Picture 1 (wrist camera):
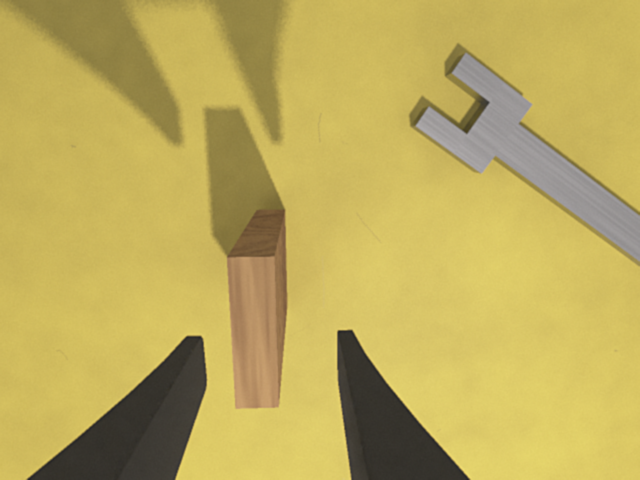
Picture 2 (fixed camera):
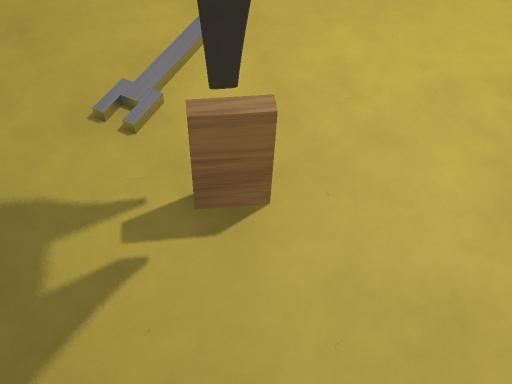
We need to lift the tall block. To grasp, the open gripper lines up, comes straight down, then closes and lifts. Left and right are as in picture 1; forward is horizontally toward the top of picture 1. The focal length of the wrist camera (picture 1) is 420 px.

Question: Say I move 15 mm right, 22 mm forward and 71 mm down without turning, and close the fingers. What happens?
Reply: A finger hits the tall block on the way in.

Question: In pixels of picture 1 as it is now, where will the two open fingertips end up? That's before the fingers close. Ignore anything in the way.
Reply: (273, 227) and (358, 224)
